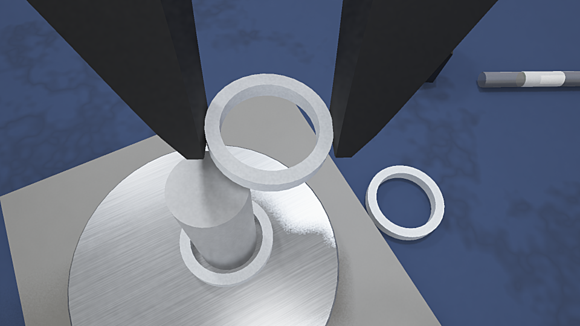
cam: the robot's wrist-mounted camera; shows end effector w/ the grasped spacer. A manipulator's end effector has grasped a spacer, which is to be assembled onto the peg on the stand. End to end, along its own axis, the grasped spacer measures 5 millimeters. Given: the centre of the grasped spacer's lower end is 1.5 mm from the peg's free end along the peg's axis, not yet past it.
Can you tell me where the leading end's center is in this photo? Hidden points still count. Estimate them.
(269, 134)
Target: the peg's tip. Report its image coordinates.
(207, 187)
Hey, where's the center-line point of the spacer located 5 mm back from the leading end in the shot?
(270, 125)
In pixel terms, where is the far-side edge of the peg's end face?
(203, 151)
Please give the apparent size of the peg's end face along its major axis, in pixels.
86 px
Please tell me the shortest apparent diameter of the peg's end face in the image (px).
75 px
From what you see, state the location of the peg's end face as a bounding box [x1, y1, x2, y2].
[164, 150, 249, 227]
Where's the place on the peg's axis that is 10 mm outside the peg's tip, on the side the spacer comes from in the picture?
(200, 170)
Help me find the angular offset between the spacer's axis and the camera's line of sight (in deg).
30 degrees
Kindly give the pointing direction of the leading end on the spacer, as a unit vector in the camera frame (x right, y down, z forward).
[-0.11, 0.43, 0.89]
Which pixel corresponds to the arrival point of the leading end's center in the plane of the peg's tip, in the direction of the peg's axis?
(269, 137)
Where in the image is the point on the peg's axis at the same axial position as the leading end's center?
(206, 184)
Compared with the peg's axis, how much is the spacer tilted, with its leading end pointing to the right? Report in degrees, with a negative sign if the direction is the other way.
-4
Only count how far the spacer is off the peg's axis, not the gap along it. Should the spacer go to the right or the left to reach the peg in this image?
The left
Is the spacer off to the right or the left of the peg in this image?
The right
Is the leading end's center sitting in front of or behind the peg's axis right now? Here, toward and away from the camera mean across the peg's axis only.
behind
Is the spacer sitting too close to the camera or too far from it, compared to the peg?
Too far
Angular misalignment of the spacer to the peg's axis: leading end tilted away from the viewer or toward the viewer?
away
